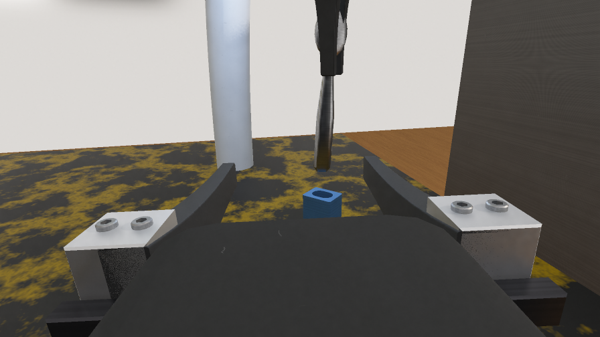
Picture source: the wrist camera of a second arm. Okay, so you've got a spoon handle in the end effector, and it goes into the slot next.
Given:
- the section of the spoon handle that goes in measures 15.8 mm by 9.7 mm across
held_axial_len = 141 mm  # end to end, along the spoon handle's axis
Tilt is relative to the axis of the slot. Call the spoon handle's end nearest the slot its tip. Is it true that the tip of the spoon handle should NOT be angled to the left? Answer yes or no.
yes

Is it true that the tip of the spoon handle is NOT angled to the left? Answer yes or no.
no

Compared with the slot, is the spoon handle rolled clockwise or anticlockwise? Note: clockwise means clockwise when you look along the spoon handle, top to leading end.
Anticlockwise

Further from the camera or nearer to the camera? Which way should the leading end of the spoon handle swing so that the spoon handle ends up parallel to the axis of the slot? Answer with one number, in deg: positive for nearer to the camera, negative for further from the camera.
-6

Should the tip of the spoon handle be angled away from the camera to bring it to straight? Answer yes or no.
yes

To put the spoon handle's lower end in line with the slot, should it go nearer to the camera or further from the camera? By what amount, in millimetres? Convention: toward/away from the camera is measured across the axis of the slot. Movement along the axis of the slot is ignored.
Can't tell exactly from this view: somewhere between 16 mm nearer and 6 mm nearer. A closer look or another angle would help.

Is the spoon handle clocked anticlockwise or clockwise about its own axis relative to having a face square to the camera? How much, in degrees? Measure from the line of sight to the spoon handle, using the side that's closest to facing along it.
Can't tell exactly from this view: somewhere between 1° clockwise and 26° anticlockwise. A closer look or another angle would help.

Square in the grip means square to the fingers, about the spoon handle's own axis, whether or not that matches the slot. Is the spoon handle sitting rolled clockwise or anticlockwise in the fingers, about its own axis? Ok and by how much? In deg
Hard to tell from this view: probably between 14° anticlockwise and 42° anticlockwise. I'd look again from closer, or from another side.
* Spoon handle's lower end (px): (321, 171)
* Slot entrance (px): (322, 194)
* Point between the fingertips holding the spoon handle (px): (332, 75)
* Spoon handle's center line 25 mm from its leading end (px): (323, 144)
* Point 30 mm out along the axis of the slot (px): (322, 163)
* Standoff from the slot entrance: 19 mm
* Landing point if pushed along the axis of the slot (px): (321, 190)
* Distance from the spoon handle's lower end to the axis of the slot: 9 mm
